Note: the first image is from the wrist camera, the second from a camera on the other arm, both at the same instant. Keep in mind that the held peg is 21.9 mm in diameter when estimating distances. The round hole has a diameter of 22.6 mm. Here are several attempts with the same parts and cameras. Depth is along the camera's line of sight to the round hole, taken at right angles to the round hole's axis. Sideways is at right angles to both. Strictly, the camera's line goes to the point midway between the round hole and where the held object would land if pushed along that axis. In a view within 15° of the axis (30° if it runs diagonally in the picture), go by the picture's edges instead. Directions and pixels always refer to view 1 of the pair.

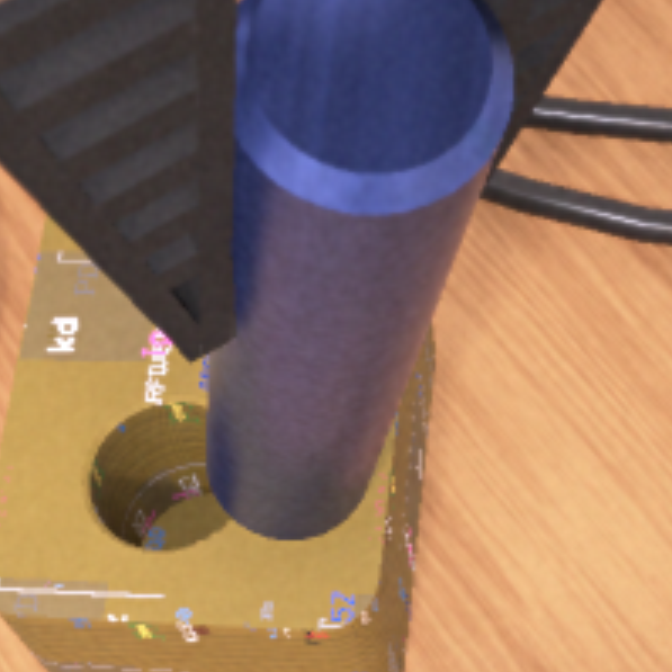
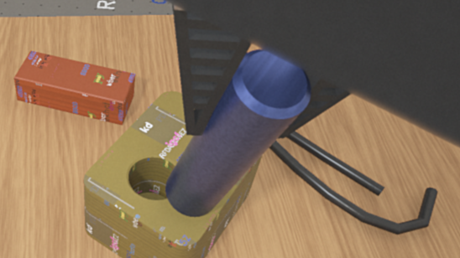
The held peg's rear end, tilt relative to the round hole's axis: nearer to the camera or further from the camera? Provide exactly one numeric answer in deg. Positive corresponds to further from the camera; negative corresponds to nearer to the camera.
-14

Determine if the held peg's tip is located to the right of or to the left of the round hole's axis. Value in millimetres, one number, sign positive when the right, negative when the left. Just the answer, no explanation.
15

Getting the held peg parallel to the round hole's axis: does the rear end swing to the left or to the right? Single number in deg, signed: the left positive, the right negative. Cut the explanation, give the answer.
8

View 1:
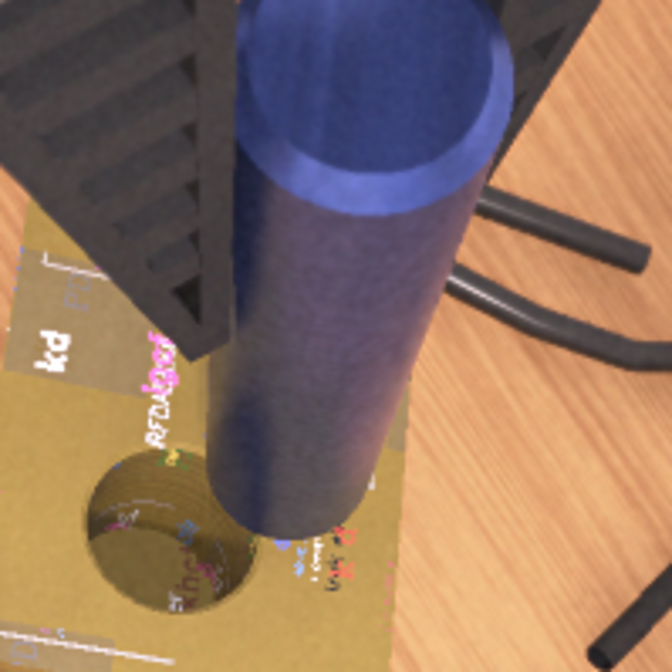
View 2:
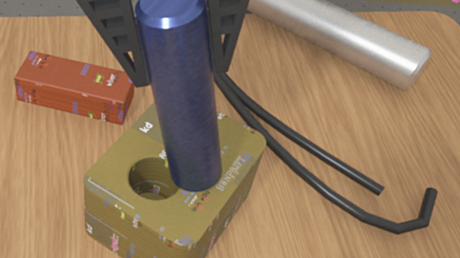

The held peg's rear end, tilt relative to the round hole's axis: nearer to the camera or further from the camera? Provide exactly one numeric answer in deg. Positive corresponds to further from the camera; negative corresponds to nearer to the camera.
-11

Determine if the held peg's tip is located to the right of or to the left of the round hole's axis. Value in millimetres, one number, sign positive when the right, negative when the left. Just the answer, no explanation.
9

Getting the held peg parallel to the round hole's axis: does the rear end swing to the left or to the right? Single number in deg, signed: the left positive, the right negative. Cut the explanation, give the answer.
-7

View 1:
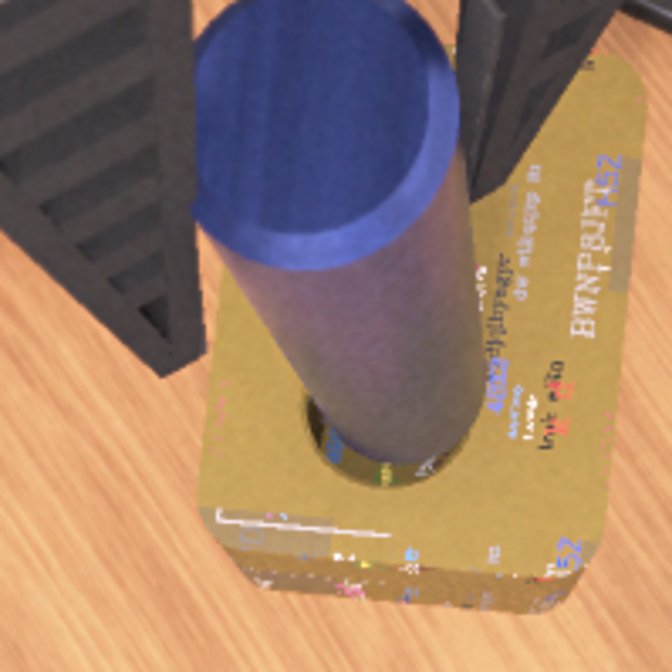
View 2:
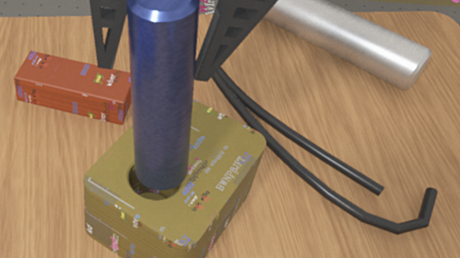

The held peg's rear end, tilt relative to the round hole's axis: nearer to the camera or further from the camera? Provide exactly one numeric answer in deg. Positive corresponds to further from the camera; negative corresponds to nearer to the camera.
-3

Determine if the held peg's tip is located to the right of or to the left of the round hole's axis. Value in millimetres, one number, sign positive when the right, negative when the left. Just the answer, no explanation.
2

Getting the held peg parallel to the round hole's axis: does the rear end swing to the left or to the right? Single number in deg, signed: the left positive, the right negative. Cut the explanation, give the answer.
-4

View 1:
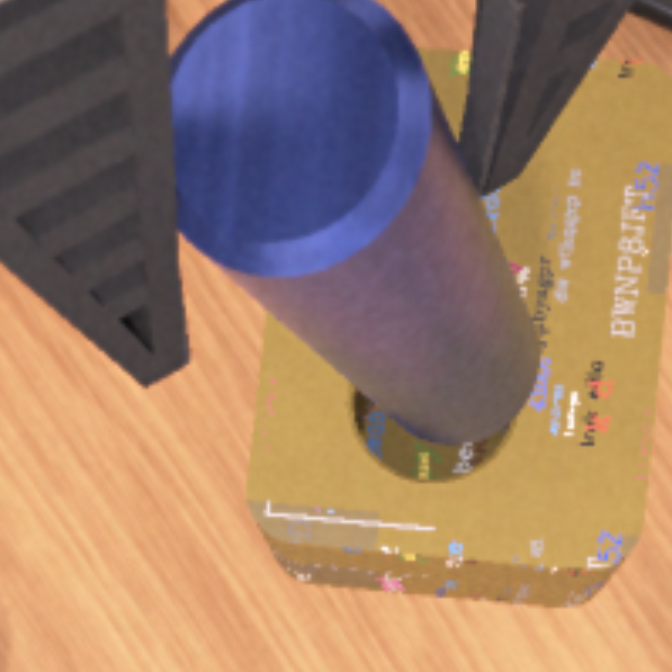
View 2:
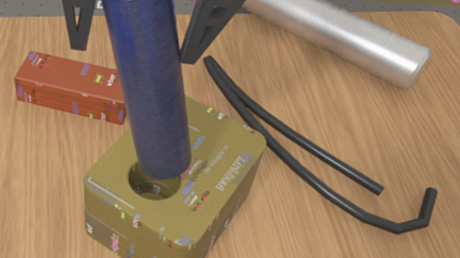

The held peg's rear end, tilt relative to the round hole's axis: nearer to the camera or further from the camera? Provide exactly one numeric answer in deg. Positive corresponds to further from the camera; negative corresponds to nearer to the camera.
-6

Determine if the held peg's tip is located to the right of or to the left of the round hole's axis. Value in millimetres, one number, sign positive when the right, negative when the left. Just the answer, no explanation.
3

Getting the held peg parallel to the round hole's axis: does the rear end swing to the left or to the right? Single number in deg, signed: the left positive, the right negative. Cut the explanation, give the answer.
-9

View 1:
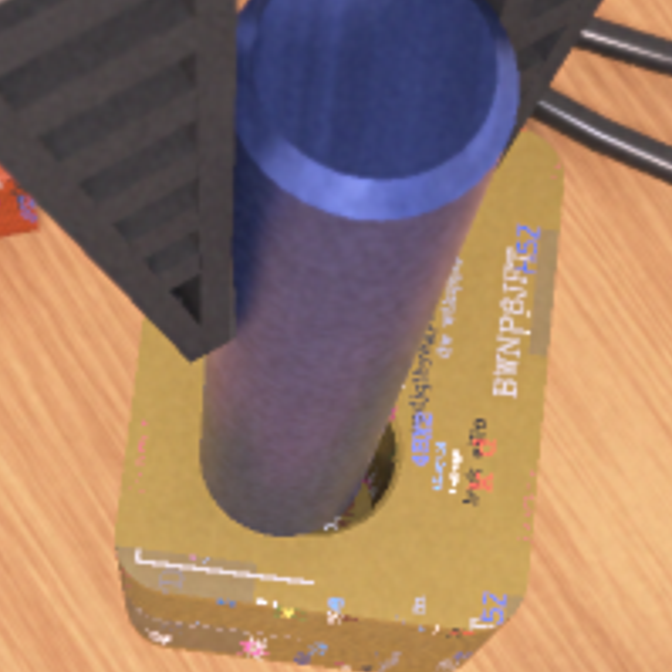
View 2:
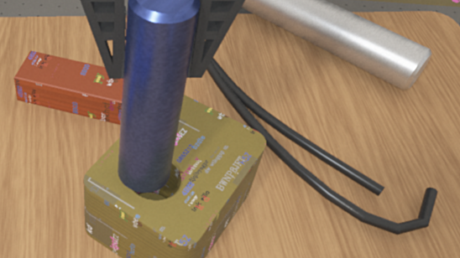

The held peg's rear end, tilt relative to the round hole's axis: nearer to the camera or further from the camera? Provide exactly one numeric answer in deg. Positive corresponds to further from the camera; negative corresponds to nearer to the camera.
0

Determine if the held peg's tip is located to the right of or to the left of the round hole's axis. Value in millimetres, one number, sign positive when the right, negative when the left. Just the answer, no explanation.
-4

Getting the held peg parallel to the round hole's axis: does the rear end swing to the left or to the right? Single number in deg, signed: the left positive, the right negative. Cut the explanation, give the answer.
1
